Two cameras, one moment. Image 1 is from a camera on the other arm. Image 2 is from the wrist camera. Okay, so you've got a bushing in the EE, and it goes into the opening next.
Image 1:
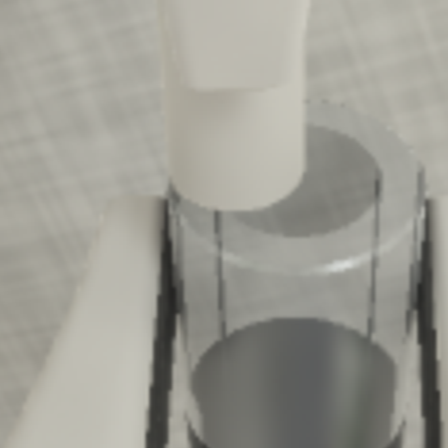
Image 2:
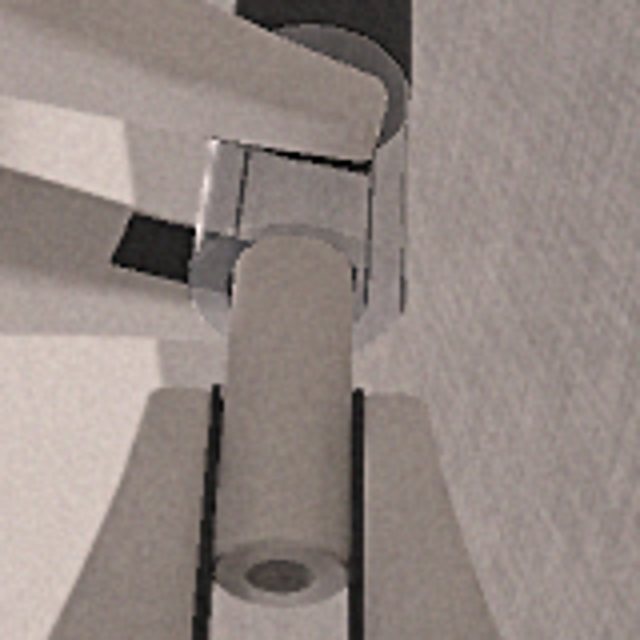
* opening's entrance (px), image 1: (297, 178)
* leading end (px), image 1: (235, 166)
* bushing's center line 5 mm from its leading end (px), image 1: (233, 112)
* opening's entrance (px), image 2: (296, 295)
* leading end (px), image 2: (293, 275)
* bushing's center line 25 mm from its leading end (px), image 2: (282, 530)
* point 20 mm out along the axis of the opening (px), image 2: (278, 487)
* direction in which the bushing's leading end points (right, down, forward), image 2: [0.03, -0.59, 0.80]
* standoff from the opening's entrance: 1.6 mm
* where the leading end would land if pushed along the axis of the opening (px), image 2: (294, 260)
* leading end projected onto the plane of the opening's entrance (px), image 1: (236, 182)

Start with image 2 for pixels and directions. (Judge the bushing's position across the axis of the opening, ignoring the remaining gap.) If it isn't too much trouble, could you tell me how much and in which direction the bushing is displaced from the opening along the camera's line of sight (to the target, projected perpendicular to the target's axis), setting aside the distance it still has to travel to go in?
4.5 mm toward the camera

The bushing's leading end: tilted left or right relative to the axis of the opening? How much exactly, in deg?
left, 2 degrees

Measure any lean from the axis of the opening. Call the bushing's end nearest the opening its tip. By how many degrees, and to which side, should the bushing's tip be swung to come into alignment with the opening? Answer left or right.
2 degrees, right

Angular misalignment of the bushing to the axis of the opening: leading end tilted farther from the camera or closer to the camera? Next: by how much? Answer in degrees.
0 degrees

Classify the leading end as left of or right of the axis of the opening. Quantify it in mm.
left, 0.5 mm
